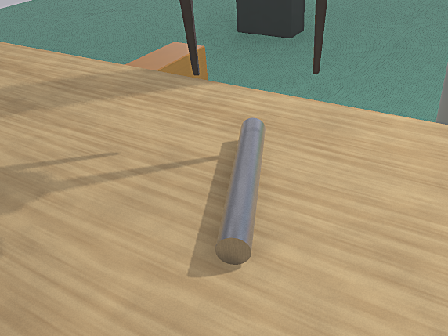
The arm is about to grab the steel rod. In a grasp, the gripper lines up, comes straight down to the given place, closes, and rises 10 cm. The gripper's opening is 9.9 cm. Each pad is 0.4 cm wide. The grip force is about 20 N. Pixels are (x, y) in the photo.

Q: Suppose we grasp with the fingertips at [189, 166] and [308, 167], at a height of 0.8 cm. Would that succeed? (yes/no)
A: yes
